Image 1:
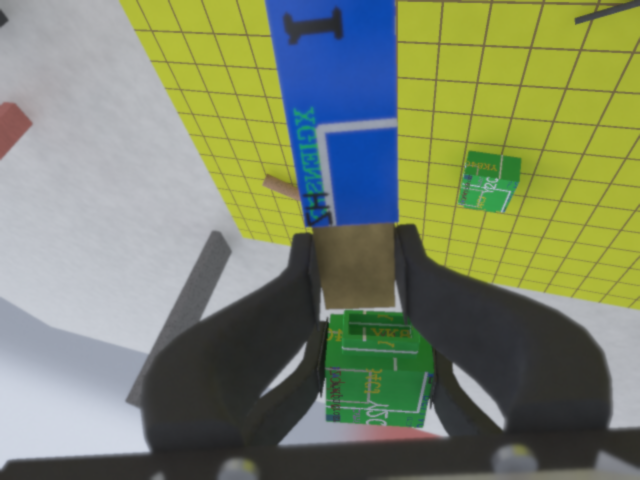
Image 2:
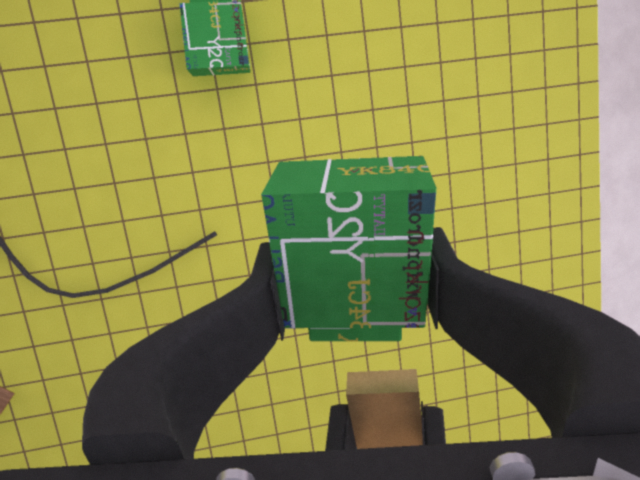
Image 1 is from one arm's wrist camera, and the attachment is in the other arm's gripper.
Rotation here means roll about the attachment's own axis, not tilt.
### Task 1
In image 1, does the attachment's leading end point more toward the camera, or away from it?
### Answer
Toward

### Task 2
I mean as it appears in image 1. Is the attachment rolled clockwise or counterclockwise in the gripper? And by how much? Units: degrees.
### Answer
4 degrees counterclockwise
